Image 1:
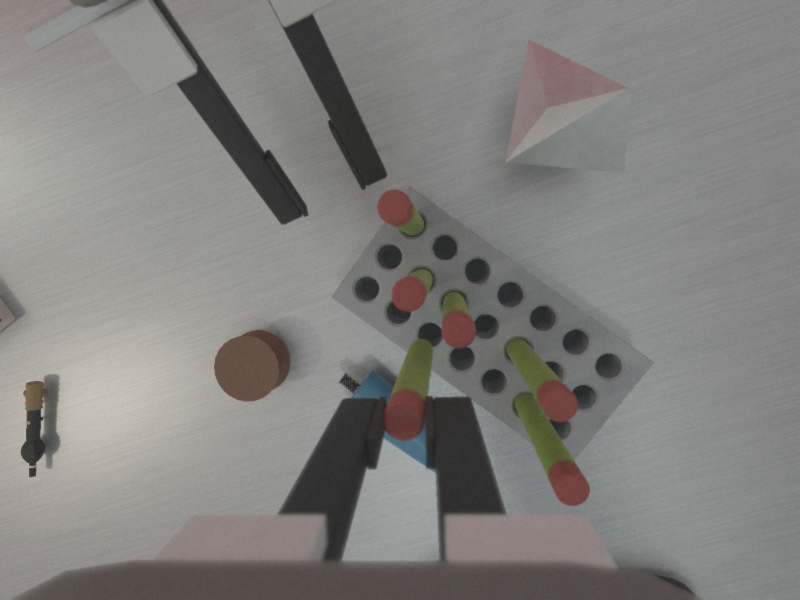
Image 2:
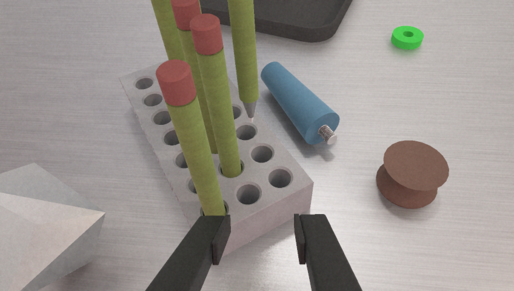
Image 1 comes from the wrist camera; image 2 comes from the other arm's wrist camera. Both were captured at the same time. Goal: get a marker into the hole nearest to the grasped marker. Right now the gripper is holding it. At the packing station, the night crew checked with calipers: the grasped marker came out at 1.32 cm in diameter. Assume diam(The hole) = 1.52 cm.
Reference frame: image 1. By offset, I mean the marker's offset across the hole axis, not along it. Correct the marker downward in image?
No
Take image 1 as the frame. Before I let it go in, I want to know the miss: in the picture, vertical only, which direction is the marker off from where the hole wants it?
Down
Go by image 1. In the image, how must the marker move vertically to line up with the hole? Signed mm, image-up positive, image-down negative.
+3.1 mm
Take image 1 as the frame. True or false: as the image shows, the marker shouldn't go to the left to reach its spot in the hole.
True
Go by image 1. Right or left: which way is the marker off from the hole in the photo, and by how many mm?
Left, 4.0 mm
